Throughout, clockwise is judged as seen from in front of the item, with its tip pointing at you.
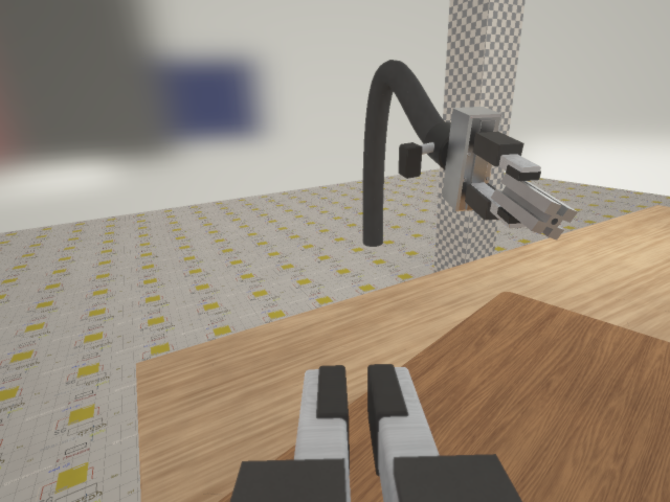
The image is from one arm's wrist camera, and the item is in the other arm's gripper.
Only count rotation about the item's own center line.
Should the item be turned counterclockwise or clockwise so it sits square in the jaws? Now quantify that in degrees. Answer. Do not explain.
23 degrees counterclockwise
